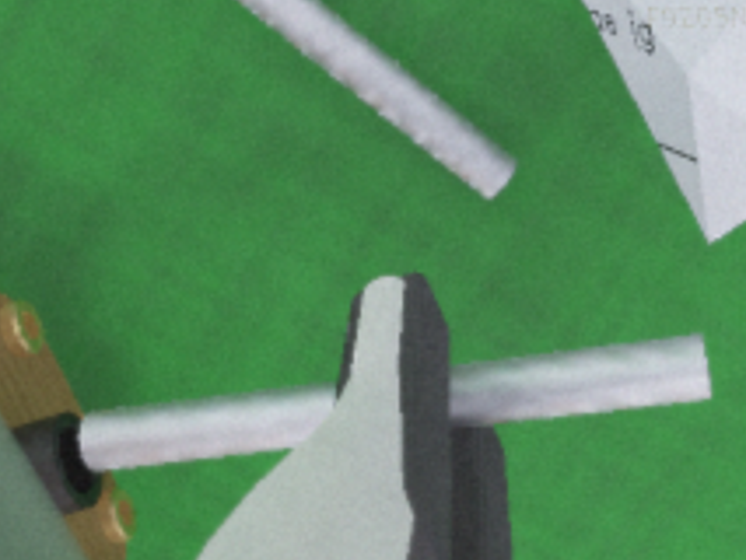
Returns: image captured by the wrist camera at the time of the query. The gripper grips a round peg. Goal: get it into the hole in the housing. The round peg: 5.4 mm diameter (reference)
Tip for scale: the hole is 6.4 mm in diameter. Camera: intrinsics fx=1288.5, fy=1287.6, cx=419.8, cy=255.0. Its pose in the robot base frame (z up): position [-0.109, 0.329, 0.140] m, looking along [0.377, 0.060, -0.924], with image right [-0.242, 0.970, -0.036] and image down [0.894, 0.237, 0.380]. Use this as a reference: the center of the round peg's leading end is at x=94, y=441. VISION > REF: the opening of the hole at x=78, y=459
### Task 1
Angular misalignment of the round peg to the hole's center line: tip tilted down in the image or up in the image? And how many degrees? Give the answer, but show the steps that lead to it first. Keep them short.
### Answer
Tip at x=94, y=441
50 mm back along its center line: x=635, y=374
If it were straight, that would be at x=616, y=283
The difference has a component of 91.5 px down in the image
At about 11.8 px/mm, that's 91.5 / 11.8 = 7.8 mm
Its tail end leans asin(7.8 / 50) = 9° that way, so its tip points up in the image
=> up, 9 degrees

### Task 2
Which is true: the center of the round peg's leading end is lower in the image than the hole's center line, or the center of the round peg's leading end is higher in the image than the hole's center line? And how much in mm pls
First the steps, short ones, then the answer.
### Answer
Tip at x=94, y=441, hole at x=78, y=459
Gap along the axis ≈ 1.7 mm
Pushed straight in, it lands at x=77, y=446
Its miss has a component of 12.9 px up in the image
Scale that way ≈ 10.84 px/mm
Offset = 12.9 / 10.84 = 1.2 mm
=> higher, 1.2 mm

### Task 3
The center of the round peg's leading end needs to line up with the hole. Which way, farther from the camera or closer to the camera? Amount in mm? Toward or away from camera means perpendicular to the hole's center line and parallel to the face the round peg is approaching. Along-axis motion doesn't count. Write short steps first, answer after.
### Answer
Tip at x=94, y=441, hole at x=78, y=459
Gap along the axis ≈ 1.7 mm
Pushed straight in, it lands at x=77, y=446
Its miss has a component of 2.6 px farther from the camera
Scale that way ≈ 4.89 px/mm
Offset = 2.6 / 4.89 = 0.5 mm
=> closer, 0.5 mm

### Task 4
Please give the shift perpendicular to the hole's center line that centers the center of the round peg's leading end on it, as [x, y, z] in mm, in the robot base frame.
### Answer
[0.7, 0.5, 1.0]

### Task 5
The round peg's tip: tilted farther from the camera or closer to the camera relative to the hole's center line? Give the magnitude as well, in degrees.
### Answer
farther, 3 degrees

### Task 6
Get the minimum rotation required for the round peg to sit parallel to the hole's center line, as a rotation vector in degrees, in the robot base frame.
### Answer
[-6, -4, 7]

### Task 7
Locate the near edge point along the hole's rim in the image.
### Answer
x=62, y=464

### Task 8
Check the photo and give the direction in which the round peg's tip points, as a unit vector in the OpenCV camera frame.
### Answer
[-0.96, 0.14, 0.22]

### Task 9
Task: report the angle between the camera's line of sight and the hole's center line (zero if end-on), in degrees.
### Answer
64 degrees

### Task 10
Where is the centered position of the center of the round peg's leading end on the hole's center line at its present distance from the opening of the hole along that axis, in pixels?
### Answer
x=95, y=454
